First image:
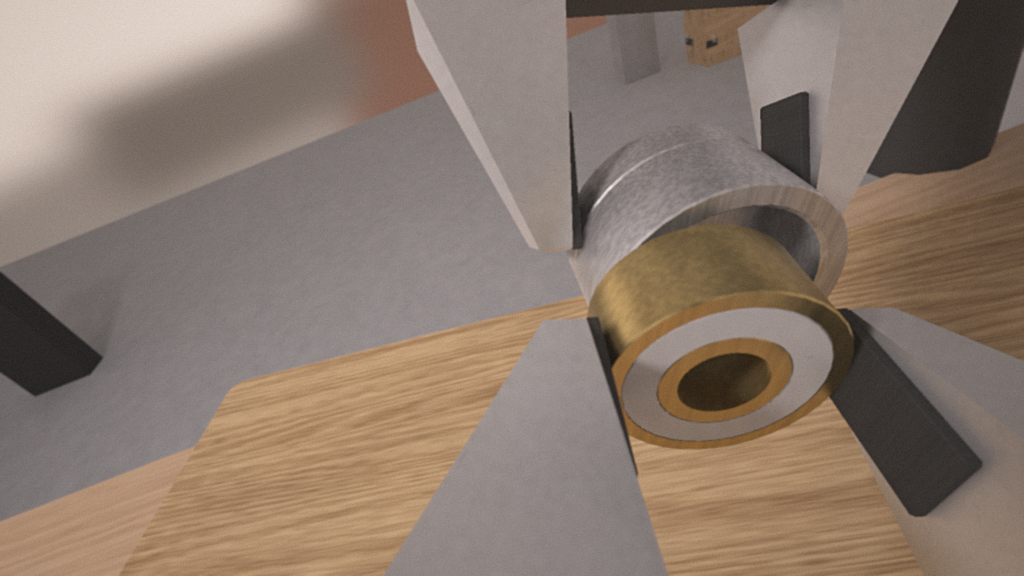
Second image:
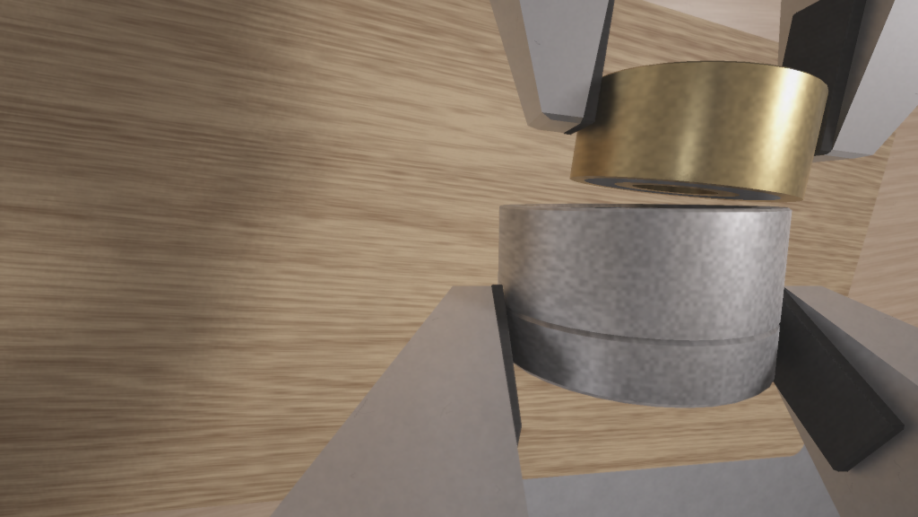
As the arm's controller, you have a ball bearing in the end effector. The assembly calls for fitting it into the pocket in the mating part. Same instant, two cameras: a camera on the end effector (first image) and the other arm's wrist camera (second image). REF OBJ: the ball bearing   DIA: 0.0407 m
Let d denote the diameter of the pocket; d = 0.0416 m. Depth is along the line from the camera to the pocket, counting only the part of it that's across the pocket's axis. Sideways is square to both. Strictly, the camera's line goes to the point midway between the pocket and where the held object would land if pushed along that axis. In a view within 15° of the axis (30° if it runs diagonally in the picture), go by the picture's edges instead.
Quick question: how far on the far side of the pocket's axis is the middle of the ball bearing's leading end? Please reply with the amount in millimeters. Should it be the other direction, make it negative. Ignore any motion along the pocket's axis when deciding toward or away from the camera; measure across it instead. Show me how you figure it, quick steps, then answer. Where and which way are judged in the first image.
The first image: leading end at [688, 311], pocket at [722, 297]
The second image: leading end at [673, 189], pocket at [627, 205]
Let g be the gap along the axis, d the offset away from the first image's camera, and s the offset to the right in the first image
s ≈ -6.8 mm
In the first image it looks -1.2 mm out along the axis: 0.78 g + 0.62 d + 0.03 s = -1.2
In the second image it looks 8.3 mm across the axis (right is positive): -0.86 d - 0.51 s = 8.3
Solving: g = 3.2 mm, d = -5.6 mm
=> -5.6

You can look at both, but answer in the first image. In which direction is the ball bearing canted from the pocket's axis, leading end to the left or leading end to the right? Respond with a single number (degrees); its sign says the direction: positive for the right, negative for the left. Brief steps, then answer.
Leading end at [688, 311]
10 mm back along its center line: [706, 348]
If it were straight, that would be at [713, 347]
The difference has a component of 5.7 px to the left
At about 5.7 px/mm, that's 5.7 / 5.7 = 1.0 mm
Its back end leans asin(1.0 / 10) = 6° that way, so its leading end points to the right
=> 6
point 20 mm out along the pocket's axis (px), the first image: [779, 371]
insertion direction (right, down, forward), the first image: [-0.14, -0.61, 0.78]
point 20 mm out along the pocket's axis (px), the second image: [633, 103]
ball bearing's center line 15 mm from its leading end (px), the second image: [687, 112]
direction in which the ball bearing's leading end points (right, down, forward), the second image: [-0.12, 0.98, 0.13]
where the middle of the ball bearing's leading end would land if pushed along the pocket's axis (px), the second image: [672, 205]
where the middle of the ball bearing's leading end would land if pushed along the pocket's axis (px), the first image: [681, 300]
